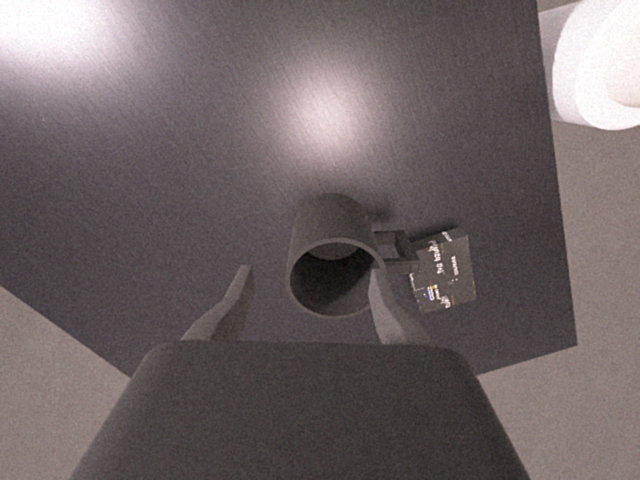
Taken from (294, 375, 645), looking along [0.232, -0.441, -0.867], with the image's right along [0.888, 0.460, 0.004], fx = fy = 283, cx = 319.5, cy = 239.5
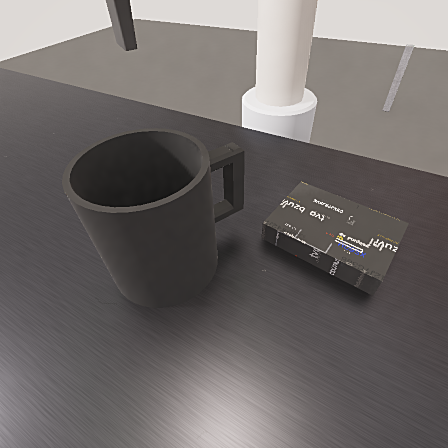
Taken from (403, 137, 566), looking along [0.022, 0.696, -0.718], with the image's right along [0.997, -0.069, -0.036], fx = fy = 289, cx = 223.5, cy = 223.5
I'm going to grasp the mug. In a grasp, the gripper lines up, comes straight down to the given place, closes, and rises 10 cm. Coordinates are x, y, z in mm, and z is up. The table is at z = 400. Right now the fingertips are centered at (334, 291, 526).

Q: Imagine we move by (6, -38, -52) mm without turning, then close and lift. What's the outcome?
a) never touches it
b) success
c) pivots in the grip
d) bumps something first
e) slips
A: b

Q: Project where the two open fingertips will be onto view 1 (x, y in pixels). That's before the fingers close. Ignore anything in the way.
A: (257, 274) and (338, 277)

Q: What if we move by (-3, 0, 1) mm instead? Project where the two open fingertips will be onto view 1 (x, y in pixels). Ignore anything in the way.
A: (247, 277) and (364, 281)

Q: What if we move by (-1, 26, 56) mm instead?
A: (244, 330) and (439, 335)

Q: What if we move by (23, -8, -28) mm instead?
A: (291, 274) and (385, 277)

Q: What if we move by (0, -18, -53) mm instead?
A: (259, 251) and (345, 253)

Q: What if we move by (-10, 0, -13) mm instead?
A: (241, 258) and (350, 261)

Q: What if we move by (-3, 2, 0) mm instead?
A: (250, 274) and (367, 278)

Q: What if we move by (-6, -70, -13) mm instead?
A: (211, 338) and (302, 340)

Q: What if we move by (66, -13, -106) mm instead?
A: (339, 244) and (404, 246)
